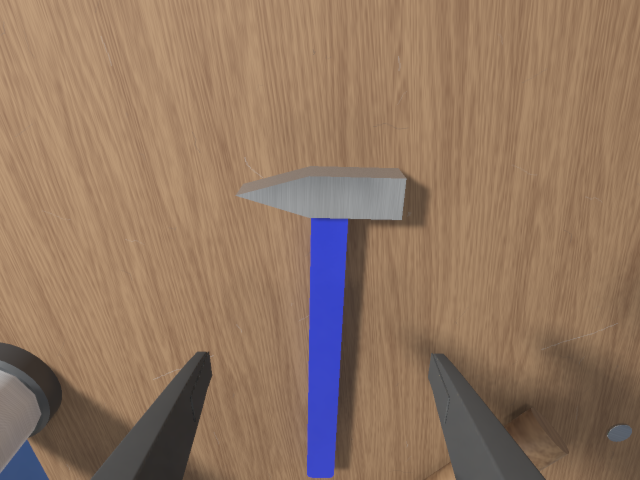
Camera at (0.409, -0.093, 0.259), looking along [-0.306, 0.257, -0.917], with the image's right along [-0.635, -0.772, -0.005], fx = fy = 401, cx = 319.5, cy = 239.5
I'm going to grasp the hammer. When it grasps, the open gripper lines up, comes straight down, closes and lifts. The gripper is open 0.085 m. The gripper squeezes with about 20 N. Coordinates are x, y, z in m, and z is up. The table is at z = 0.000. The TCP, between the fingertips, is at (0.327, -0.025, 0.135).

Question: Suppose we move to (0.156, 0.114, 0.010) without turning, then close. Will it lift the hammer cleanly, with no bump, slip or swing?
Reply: No.

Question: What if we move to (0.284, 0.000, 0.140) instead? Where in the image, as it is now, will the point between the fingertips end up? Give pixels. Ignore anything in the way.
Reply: (336, 462)

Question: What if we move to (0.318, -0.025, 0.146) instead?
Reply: (335, 399)

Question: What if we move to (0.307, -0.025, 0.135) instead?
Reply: (351, 394)

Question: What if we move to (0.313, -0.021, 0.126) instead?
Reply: (332, 374)

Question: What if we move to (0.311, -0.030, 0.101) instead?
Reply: (349, 330)

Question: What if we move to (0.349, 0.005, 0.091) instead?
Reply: (244, 304)

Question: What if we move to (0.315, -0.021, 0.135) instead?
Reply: (331, 387)

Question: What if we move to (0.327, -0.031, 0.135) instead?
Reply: (331, 357)
